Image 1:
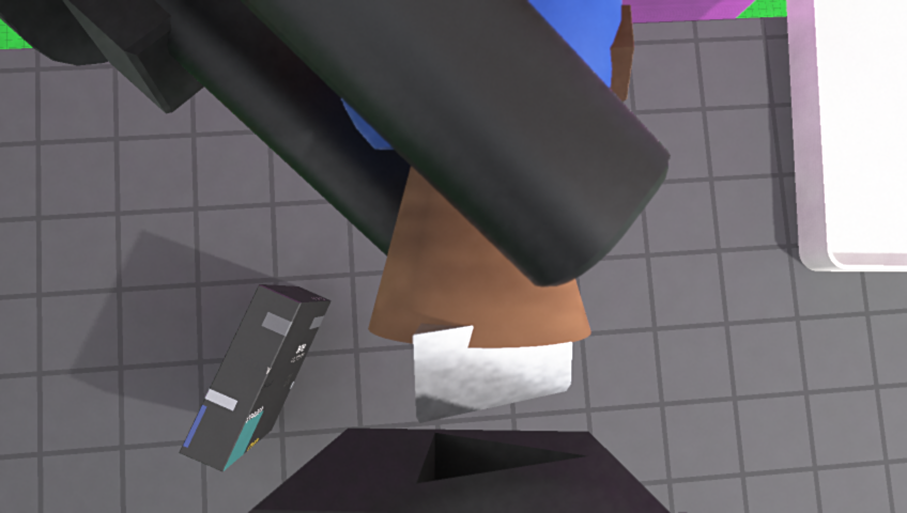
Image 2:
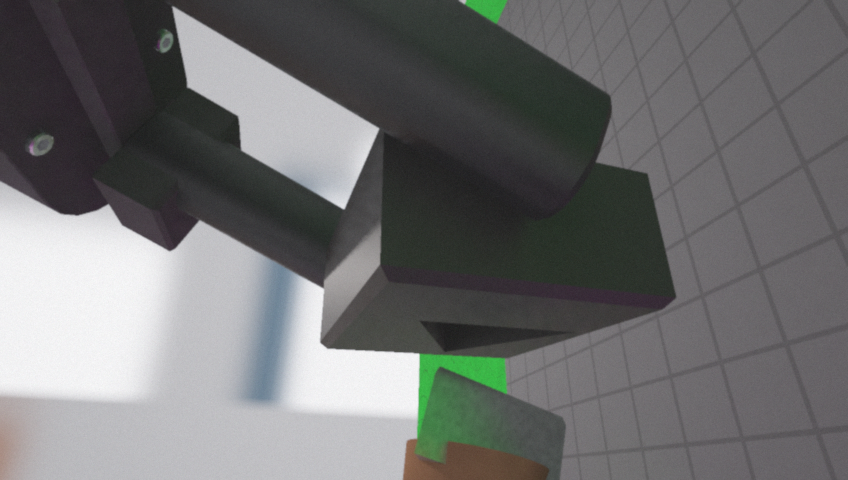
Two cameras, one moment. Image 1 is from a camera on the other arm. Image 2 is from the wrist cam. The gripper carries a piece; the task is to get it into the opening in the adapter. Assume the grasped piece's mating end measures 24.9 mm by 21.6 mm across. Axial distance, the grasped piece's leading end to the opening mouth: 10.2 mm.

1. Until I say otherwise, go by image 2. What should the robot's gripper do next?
Swing the piece's rear end 15° to the right and 8° further from the camera, pivoting on its tip. Turn it 5° anticlockwise, as seen from its rear end. Then slide it straight in.
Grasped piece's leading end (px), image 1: (477, 387)
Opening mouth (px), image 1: (480, 454)
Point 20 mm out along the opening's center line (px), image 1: (480, 324)
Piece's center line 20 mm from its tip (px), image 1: (476, 263)
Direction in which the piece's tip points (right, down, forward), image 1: [0.02, 0.98, 0.18]
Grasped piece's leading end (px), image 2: (481, 395)
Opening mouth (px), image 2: (479, 336)
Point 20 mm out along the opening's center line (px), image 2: (486, 458)
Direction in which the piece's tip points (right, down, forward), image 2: [0.27, -0.83, 0.48]
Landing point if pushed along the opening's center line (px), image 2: (478, 335)
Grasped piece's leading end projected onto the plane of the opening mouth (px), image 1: (477, 454)
